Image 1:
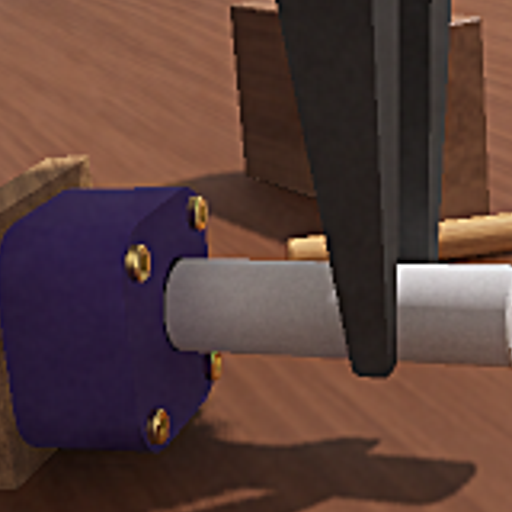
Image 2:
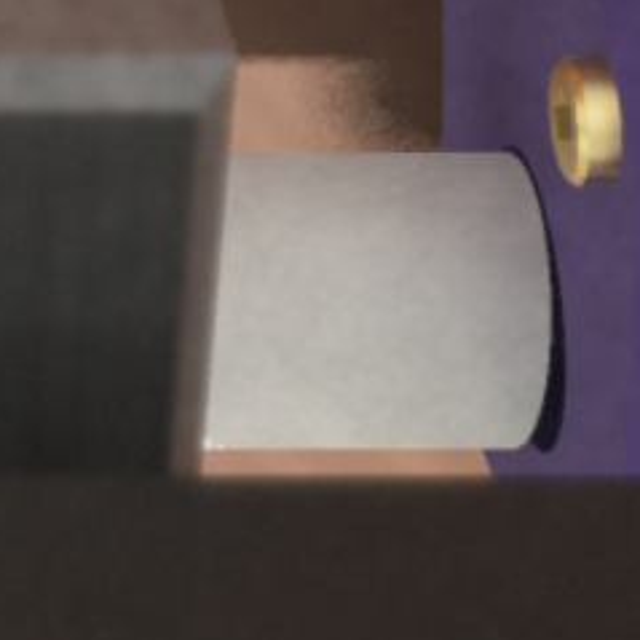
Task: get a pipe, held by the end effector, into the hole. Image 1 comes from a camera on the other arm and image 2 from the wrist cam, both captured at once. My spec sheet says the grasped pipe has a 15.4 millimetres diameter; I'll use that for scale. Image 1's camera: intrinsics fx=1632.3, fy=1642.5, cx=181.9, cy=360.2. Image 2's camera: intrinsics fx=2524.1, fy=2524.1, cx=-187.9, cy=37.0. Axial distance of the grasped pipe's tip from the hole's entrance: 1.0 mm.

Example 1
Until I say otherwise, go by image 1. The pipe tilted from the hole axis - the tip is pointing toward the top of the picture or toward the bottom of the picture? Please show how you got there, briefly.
Tip at (185,304)
50 mm back along its center line: (476,315)
If it were straight, that would be at (483,307)
The difference has a component of 8.6 px toward the bottom of the picture
At about 6.47 px/mm, that's 8.6 / 6.47 = 1.3 mm
Its back end leans asin(1.3 / 50) = 1° that way, so its tip points toward the top of the picture
Answer: up

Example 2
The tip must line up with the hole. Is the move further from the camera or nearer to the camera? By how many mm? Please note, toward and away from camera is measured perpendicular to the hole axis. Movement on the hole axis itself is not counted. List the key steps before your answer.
Image 1: tip at (185,304), hole at (179,304)
Image 2: tip at (507,299), hole at (525,298)
Let g be the gap along the axis, d the offset away from image 1's camera, and s the offset downward in image 1
s ≈ 0.0 mm
In image 1 it looks 0.9 mm out along the axis: 0.94 g + 0.35 d = 0.9
In image 2 it looks 0.0 mm across the axis (down is positive): 0.61 d - 0.79 s = 0.0
Solving: g = 1.0 mm, d = 0.0 mm
Answer: 0.0 mm

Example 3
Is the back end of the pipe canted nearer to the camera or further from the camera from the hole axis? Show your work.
If it were straight, the pipe would be seen about 70° from end-on
It's seen about 64° from end-on
Its back end leans 70 - 64 = 6° nearer to the camera, so its tip points further from the camera
Answer: nearer

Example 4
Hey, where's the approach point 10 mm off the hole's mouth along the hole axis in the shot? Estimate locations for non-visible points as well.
(236,305)

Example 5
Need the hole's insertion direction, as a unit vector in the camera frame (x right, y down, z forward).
[-0.94, -0.02, 0.35]

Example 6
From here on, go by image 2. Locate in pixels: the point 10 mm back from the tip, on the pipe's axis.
(316,299)

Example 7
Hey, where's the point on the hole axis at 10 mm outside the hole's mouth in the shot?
(334,314)

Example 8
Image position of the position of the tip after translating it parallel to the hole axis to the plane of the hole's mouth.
(525,297)

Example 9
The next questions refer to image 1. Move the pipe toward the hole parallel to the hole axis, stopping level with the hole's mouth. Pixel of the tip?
(179,304)
